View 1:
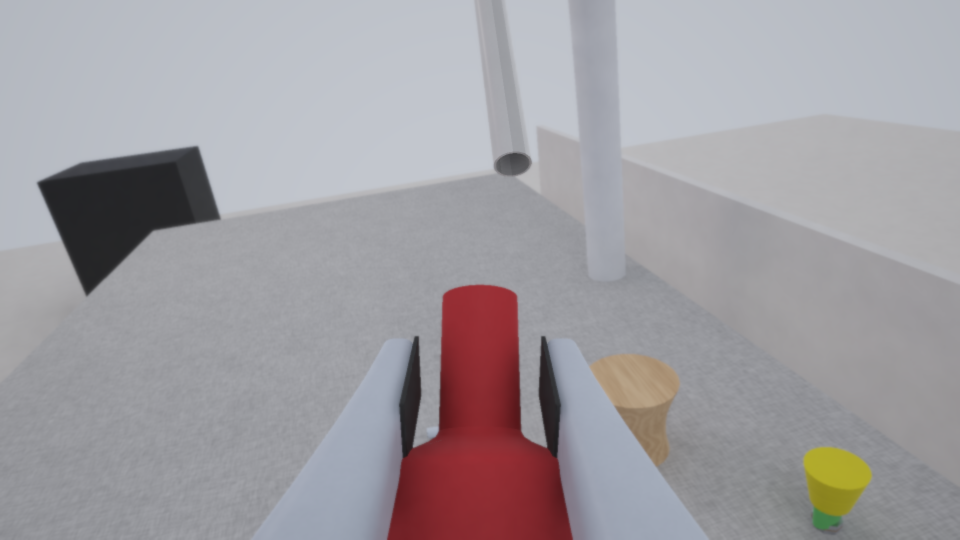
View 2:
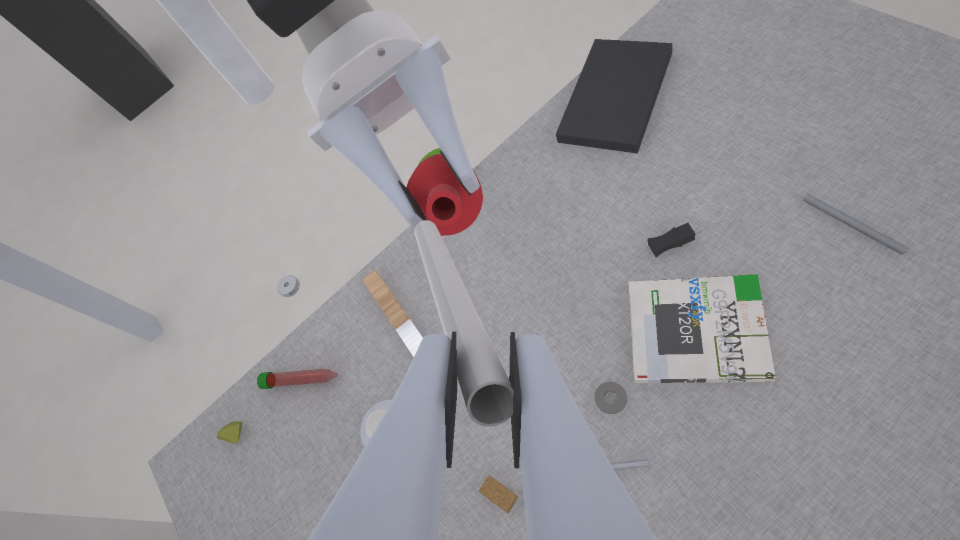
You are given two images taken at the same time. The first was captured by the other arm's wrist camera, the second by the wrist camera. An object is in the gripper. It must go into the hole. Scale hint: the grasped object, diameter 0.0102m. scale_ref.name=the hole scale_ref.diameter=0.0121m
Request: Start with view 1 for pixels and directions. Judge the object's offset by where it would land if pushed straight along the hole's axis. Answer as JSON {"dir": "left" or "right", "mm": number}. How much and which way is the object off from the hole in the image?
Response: {"dir": "right", "mm": 9}

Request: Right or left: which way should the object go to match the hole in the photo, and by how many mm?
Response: Left, 9 mm

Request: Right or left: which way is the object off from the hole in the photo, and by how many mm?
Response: Right, 9 mm

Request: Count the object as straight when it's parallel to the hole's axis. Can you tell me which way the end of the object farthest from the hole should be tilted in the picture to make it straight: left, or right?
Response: Right

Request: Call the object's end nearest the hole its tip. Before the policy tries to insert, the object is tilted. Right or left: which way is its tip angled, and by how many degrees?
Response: Right, 5 degrees

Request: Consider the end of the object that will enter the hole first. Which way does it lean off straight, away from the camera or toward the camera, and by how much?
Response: Toward the camera, 6°
